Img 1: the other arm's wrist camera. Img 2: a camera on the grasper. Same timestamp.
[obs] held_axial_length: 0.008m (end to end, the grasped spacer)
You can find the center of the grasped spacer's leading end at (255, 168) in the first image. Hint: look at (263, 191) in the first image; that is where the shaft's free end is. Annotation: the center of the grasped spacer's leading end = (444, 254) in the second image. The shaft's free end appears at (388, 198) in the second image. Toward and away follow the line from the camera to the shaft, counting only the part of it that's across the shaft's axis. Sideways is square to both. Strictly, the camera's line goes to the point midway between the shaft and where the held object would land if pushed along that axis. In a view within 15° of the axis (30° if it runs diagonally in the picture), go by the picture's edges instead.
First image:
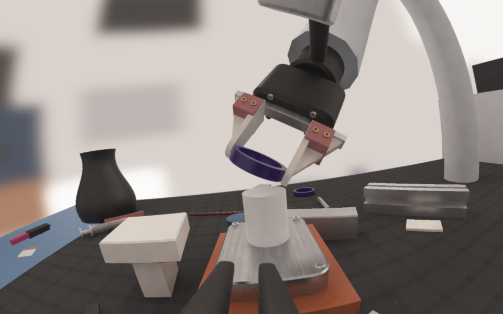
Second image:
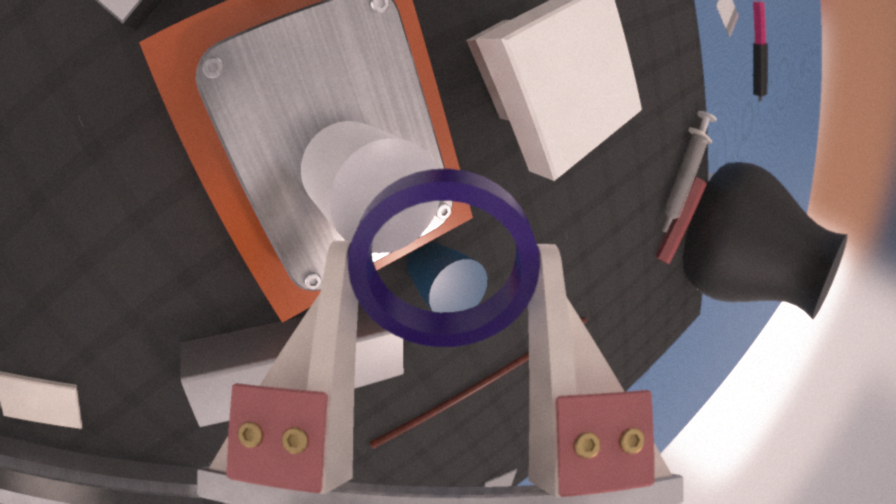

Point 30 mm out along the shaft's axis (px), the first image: (258, 140)
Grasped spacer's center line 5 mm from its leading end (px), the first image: (258, 161)
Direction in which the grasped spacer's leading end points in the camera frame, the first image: [-0.39, 0.90, 0.19]
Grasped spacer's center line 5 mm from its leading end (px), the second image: (443, 266)
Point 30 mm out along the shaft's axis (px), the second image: (461, 251)
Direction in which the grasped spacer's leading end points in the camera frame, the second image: [0.00, -0.48, 0.88]
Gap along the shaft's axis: 12.6 mm
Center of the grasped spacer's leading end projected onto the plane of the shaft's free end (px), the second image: (417, 232)
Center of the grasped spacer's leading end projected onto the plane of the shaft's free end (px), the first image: (257, 187)
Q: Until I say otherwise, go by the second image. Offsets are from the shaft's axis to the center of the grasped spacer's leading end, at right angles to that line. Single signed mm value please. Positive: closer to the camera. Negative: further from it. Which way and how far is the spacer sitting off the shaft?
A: -11.4
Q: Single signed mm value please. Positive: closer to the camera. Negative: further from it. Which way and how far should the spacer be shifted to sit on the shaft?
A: 11.4
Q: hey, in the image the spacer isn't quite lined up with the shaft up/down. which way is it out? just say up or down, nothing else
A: down
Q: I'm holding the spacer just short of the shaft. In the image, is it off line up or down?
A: down
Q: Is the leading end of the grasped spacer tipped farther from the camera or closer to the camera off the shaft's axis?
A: Farther
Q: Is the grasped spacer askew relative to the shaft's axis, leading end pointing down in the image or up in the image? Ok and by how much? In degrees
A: 22° up
